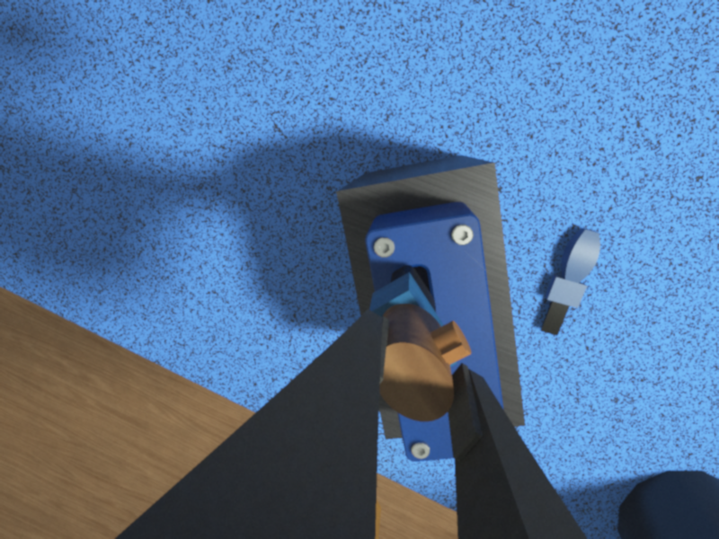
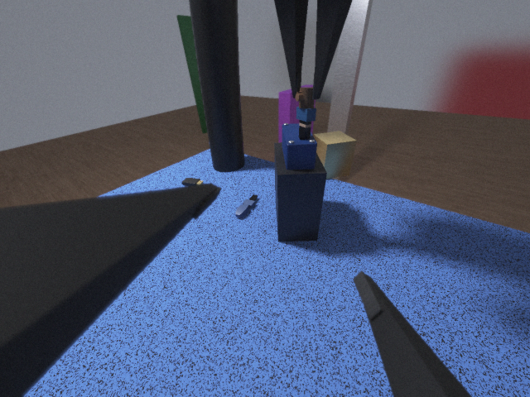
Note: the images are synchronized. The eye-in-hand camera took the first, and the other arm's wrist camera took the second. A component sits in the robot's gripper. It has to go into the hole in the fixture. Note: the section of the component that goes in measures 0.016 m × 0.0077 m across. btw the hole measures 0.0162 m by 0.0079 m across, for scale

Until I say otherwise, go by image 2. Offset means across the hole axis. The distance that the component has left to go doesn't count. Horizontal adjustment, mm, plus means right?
-1.3 mm

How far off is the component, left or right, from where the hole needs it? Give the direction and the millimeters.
1.3 mm right

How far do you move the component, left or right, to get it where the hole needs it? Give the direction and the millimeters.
1.3 mm left

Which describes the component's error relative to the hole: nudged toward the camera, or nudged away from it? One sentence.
It's nudged toward the camera.

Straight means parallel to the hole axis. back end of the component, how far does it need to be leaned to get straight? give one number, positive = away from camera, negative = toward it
-4°
